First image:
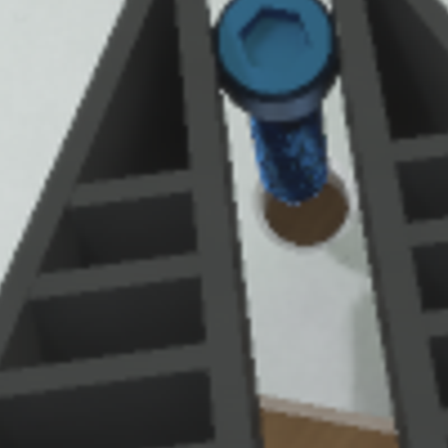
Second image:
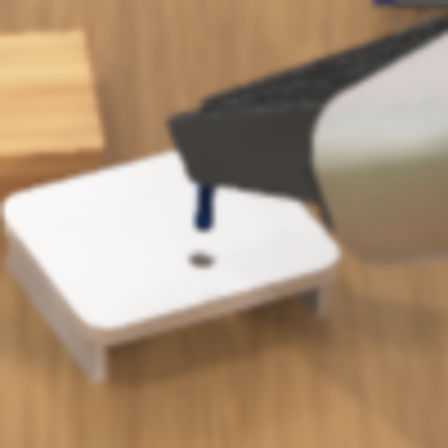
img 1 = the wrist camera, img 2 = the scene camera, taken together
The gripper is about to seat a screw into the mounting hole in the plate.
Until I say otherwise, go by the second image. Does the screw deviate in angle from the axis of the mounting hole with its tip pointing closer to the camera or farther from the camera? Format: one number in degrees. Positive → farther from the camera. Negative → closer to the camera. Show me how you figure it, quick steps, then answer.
Tip at (203, 227)
10 mm back along its center line: (205, 191)
If it were straight, that would be at (205, 190)
The difference has a component of 0.1 px closer to the camera
At about 2.6 px/mm, that's 0.1 / 2.6 = 0.0 mm
Its top leans asin(0.0 / 10) = 0° that way
Answer: 0
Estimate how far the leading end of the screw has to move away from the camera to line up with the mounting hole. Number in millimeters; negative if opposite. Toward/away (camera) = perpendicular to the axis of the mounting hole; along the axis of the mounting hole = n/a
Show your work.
The second image: tip at (203, 227), mounting hole at (202, 259)
The first image: tip at (294, 170), mounting hole at (305, 201)
Let g be the gap along the axis, d the offset away from the second image's camera, and s the offset to the right in the second image
s ≈ -0.2 mm
In the second image it looks 7.2 mm out along the axis: 0.8 g + 0.6 d = 7.2
In the first image it looks -0.5 mm across the axis (right is positive): 0.73 d + 0.68 s = -0.5
Solving: g = 9.4 mm, d = -0.5 mm
Answer: 0.5
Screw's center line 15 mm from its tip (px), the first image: (284, 108)
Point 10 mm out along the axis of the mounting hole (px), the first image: (300, 163)
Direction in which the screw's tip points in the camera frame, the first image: [0.06, 0.40, 0.91]
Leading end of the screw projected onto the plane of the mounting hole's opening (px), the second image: (201, 260)
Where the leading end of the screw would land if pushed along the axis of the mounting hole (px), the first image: (299, 205)
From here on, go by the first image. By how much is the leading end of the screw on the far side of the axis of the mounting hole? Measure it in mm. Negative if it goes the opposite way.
-0.2
